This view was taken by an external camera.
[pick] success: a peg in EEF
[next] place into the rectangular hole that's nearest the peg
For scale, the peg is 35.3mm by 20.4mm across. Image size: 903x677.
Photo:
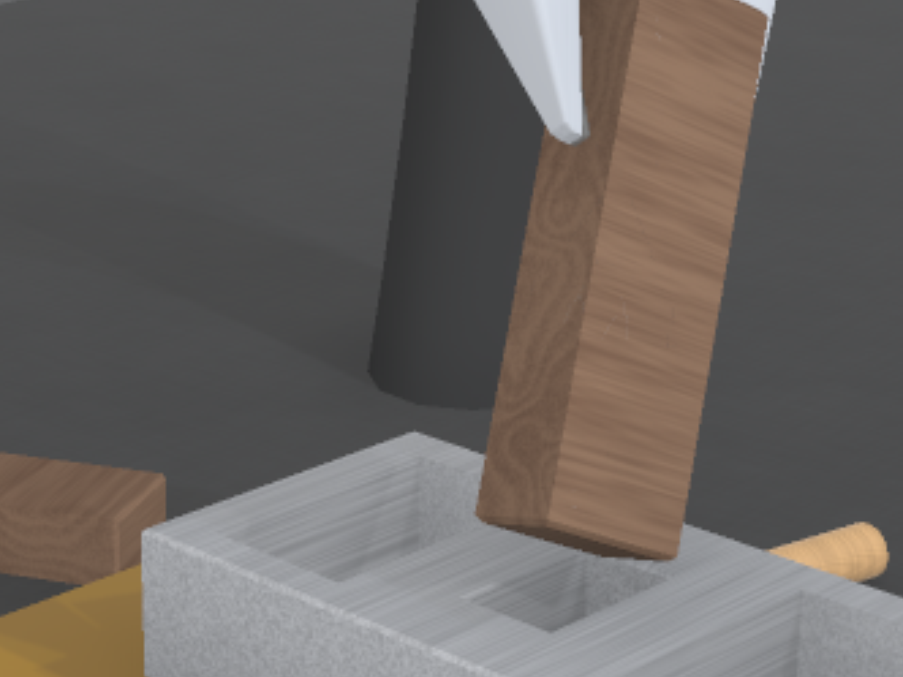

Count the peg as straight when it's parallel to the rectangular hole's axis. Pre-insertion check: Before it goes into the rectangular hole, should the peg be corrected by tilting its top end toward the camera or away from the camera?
Its top end should be tilted 29° toward the camera.
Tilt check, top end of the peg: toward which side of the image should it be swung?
Left
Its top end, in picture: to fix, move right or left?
left
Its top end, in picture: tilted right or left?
right
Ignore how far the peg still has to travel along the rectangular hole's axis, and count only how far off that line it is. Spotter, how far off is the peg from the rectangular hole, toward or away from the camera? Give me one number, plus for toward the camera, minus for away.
+2 mm
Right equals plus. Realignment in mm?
-1 mm
